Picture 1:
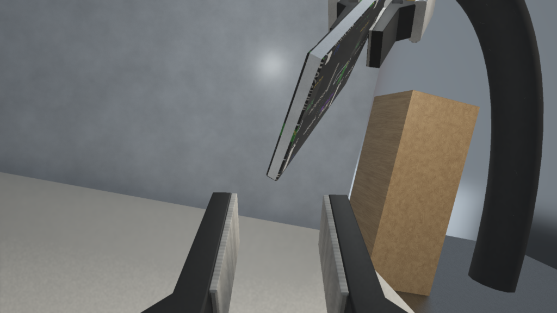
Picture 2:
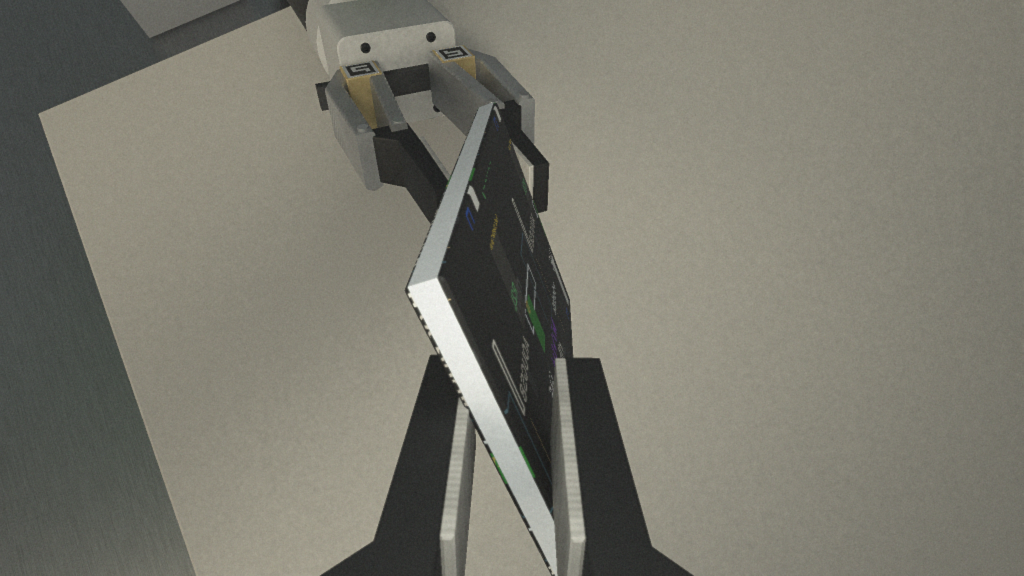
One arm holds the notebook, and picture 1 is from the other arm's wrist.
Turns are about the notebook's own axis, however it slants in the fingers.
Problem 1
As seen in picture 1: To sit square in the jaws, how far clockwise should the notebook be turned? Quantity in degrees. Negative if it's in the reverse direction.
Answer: -21
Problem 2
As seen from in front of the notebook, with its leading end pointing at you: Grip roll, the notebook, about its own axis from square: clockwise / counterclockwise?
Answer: Clockwise
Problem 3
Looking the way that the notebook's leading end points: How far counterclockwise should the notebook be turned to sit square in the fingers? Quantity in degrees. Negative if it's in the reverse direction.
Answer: -21
